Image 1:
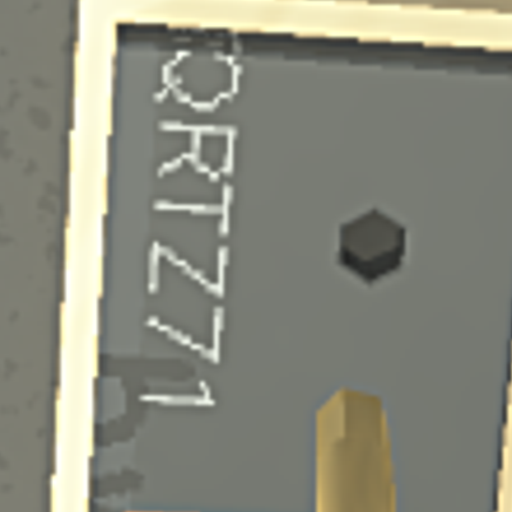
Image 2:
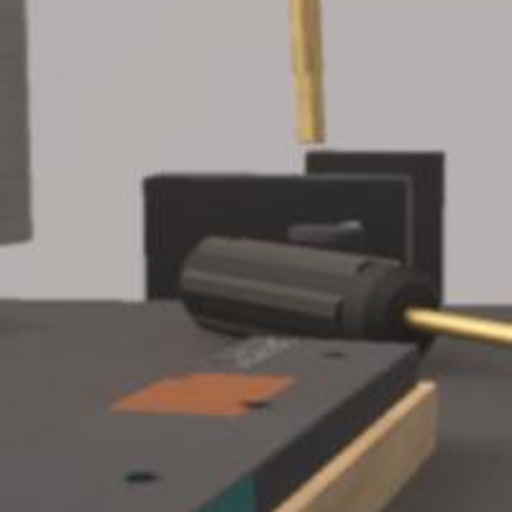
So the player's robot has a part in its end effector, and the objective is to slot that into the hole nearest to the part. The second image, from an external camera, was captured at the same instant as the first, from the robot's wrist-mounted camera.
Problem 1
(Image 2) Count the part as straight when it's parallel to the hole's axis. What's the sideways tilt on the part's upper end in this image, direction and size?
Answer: Left, 2.7°
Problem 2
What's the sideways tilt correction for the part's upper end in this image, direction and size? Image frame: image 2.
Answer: Right, 2.7°
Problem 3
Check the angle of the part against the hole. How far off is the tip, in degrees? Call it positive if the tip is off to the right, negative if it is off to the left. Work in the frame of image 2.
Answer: +2.7°
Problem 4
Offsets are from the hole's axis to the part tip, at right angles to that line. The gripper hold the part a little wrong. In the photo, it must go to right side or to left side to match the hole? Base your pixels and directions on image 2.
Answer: Right side
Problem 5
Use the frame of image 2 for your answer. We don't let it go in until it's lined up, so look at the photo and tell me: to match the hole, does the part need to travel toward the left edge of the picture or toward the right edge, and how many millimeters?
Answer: Toward the right edge, 3.6 mm
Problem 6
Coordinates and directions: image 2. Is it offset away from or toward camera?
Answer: Toward
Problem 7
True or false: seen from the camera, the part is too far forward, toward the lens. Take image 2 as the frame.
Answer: True
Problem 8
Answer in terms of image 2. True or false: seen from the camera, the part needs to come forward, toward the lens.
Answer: False
